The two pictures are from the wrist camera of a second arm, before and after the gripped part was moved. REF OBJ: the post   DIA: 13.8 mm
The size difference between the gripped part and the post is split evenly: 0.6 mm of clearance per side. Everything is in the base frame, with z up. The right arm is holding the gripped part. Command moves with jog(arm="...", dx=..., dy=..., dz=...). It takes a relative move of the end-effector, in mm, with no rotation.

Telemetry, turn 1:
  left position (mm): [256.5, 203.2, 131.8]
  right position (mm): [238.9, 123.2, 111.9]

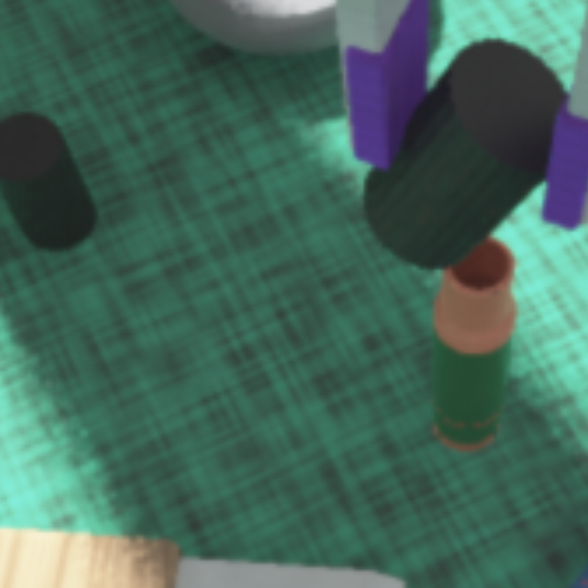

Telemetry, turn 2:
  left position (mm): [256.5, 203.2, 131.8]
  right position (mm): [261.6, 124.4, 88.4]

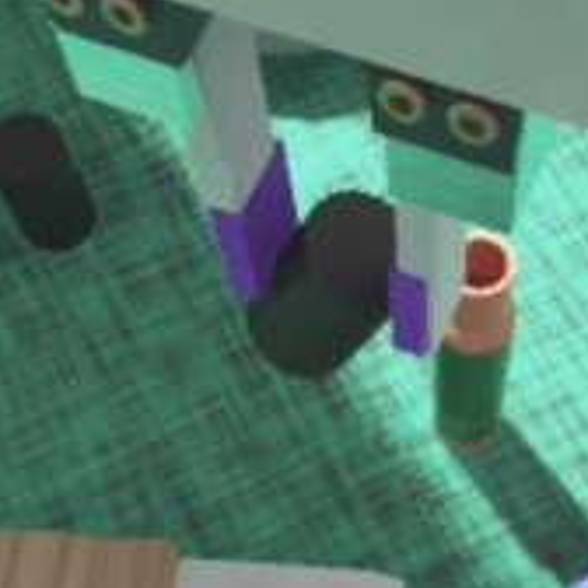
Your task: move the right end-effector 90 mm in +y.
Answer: jog(arm="right", dx=0.0, dy=90.0, dz=0.0)
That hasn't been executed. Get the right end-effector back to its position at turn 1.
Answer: jog(arm="right", dx=-22.7, dy=-1.2, dz=23.5)
